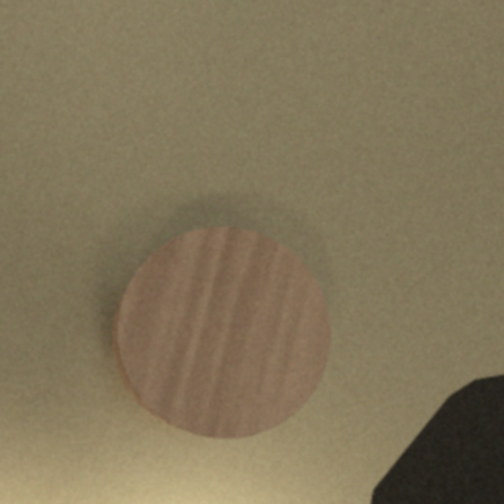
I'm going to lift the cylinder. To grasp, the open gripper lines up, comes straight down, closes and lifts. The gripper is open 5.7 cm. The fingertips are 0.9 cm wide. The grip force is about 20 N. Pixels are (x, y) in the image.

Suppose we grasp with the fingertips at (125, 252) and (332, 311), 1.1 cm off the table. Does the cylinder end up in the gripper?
Yes
